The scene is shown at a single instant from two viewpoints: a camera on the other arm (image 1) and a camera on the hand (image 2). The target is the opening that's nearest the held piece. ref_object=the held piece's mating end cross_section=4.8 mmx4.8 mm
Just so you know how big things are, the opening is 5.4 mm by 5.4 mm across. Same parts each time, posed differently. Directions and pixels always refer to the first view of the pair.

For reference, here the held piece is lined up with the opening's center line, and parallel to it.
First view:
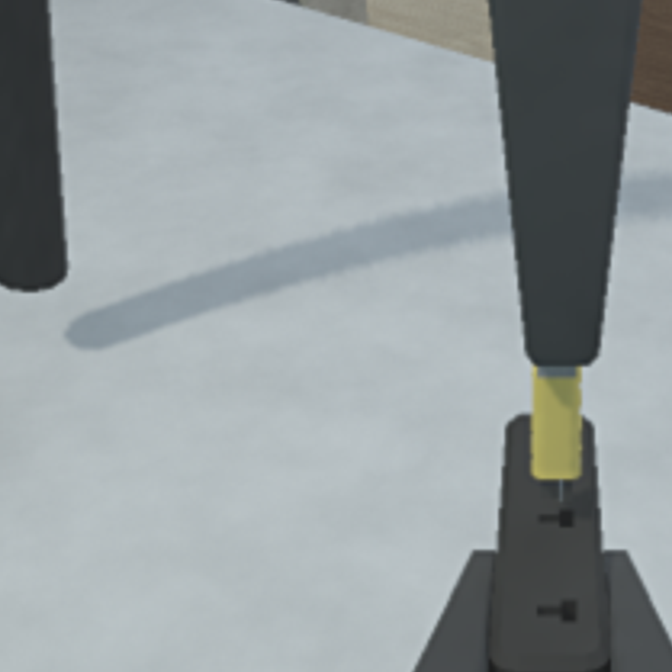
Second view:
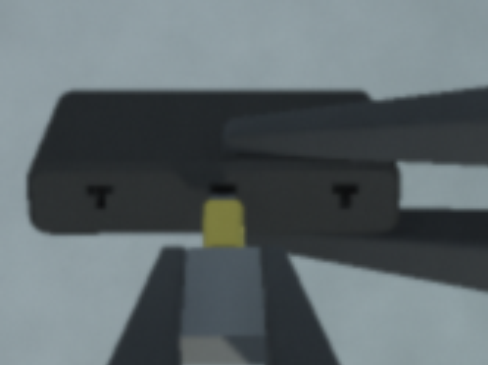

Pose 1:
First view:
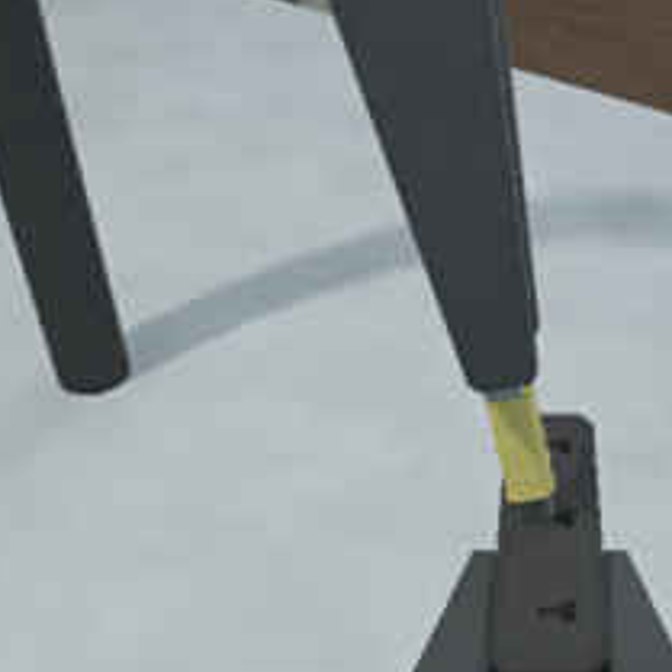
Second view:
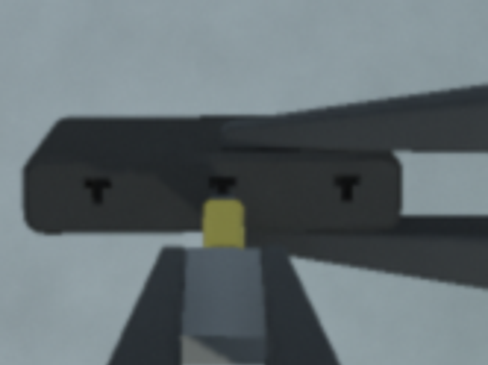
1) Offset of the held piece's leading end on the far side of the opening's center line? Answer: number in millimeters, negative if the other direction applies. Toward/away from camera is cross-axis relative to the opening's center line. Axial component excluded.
-0.1
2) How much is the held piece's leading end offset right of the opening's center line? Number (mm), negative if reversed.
-3.0
